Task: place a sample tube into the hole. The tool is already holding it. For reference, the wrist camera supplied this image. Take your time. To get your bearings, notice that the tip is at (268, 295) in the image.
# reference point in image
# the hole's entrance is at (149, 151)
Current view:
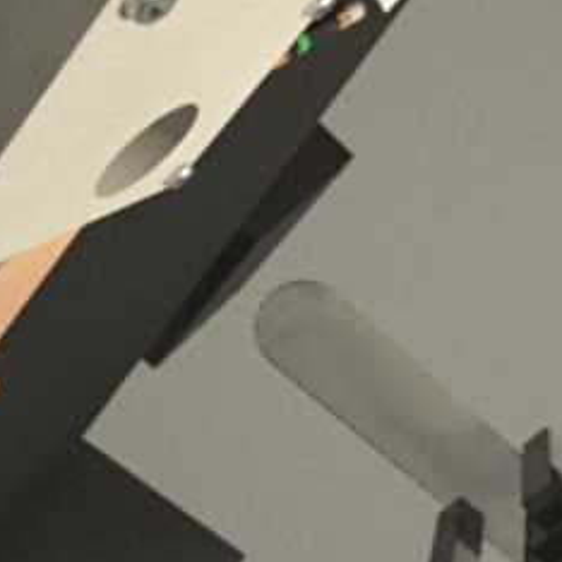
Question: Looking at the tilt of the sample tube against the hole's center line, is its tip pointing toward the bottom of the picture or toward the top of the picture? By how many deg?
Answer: 0°
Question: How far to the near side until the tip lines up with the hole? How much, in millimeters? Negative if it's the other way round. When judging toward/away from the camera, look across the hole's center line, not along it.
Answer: 13.4
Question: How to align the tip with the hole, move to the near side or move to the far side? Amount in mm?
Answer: near side, 13.4 mm
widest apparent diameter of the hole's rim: 136 px
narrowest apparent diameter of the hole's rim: 37 px
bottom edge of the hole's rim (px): (97, 197)
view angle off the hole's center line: 76°
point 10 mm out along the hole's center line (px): (195, 191)
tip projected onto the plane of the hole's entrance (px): (139, 185)
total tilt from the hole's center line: 0°
